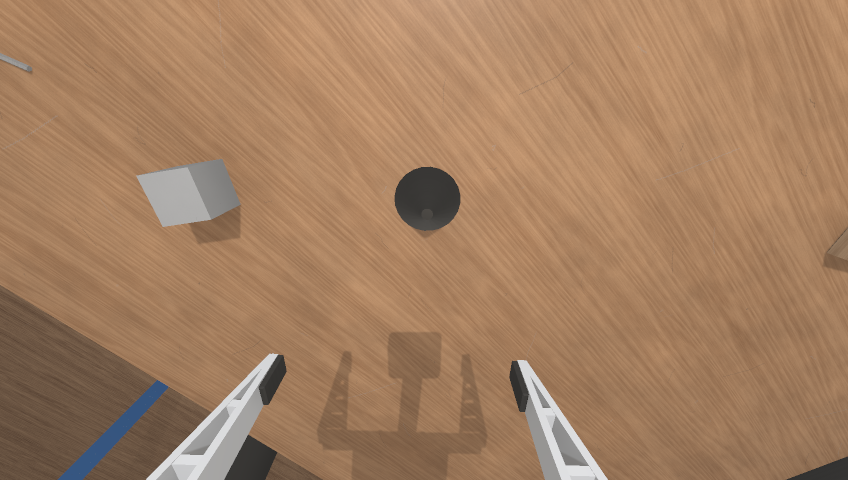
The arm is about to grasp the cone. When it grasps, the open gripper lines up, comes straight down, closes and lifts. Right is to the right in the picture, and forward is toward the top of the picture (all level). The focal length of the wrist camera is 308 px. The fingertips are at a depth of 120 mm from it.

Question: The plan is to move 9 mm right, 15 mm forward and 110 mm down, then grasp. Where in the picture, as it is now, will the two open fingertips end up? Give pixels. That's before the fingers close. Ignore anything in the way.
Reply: (361, 227) and (487, 230)

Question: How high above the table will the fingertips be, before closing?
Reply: 17 mm

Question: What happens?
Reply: A finger catches its edge, and pushes it aside.

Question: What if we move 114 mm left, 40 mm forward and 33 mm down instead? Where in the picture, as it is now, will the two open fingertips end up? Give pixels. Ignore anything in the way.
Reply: (48, 235) and (245, 240)

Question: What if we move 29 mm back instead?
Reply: (297, 413) and (502, 418)

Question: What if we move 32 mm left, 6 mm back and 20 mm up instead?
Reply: (172, 420) and (429, 427)

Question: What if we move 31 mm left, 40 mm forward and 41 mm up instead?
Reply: (34, 366) and (435, 376)
